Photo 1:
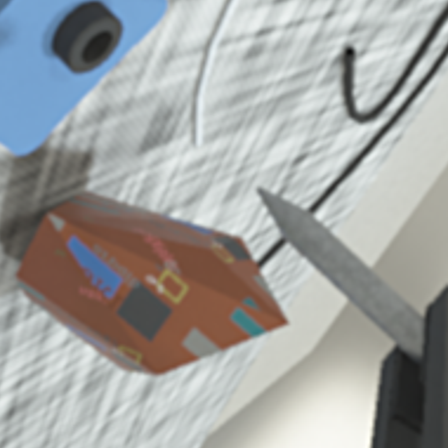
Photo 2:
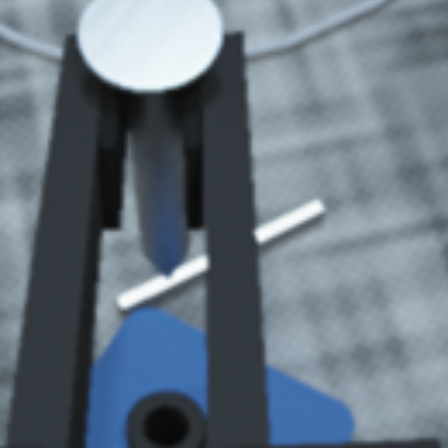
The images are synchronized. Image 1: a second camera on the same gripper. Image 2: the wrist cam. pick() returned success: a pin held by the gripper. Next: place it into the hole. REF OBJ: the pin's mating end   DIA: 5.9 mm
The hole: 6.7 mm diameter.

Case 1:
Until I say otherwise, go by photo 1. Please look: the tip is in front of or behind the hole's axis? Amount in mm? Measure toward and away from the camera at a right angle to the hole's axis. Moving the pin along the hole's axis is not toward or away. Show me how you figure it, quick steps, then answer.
Photo 1: tip at (257, 188), hole at (97, 47)
Photo 2: tip at (168, 278), hole at (166, 426)
Let g be the gap along the axis, d the offset away from photo 1's camera, and s the offset downward in photo 1
s ≈ -1.7 mm
In photo 1 it looks 33.5 mm out along the axis: 0.85 g + 0.52 d = 33.5
In photo 2 it looks 18.1 mm out along the axis: 0.35 g + 0.78 d - 0.52 s = 18.1
Solving: g = 35.7 mm, d = 6.0 mm
=> 6.0 mm behind
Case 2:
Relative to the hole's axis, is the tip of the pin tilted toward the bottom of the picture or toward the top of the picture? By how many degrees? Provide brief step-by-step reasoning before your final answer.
Tip at (257, 188)
30 mm back along its center line: (397, 318)
If it were straight, that would be at (397, 318)
The difference has a component of 0.0 px toward the top of the picture
At about 6.6 px/mm, that's 0.0 / 6.6 = 0.0 mm
Its tail end leans asin(0.0 / 30) = 0° that way
=> 0°
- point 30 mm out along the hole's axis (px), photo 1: (217, 165)
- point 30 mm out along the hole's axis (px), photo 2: (157, 343)
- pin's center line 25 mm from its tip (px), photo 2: (160, 173)
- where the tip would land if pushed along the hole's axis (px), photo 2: (176, 385)
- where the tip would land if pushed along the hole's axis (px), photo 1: (117, 53)
